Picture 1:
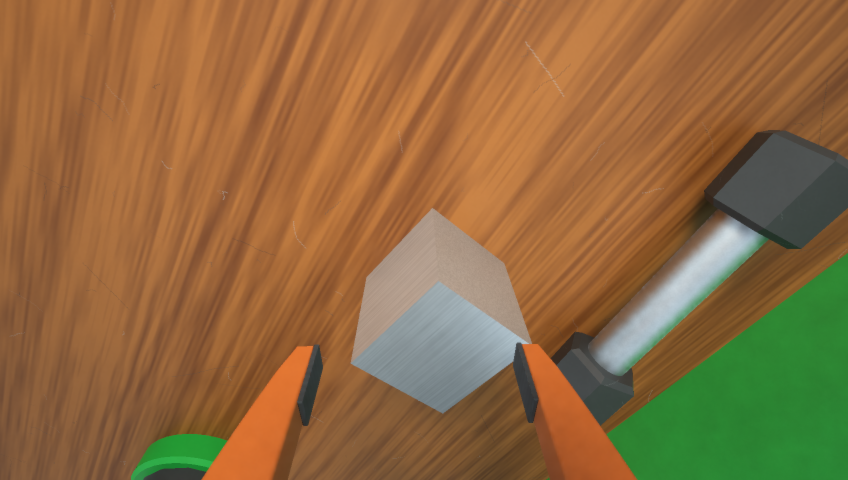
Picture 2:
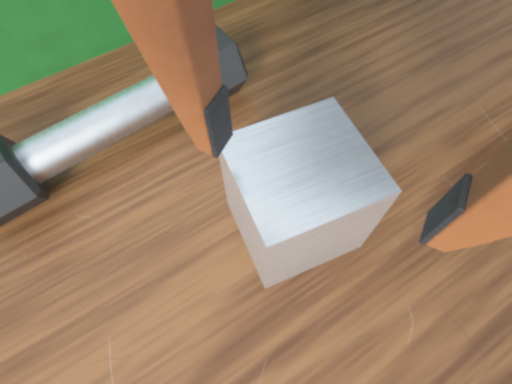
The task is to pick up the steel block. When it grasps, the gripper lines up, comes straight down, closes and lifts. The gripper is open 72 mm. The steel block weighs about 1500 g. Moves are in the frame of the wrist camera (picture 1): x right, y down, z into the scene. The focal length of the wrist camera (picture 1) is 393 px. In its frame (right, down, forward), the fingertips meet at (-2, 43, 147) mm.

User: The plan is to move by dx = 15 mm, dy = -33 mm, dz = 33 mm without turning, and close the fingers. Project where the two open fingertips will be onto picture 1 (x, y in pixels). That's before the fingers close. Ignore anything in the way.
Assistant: (372, 262) and (529, 260)

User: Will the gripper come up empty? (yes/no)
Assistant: yes
